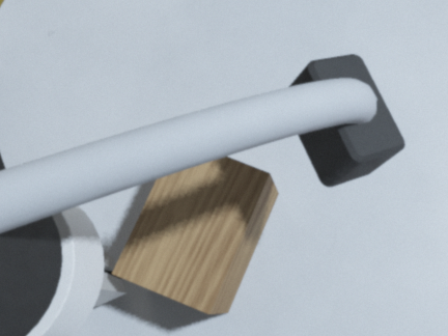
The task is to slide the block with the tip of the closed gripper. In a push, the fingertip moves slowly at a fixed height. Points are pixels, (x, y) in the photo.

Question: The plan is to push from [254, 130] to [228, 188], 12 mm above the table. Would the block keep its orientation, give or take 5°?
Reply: Yes
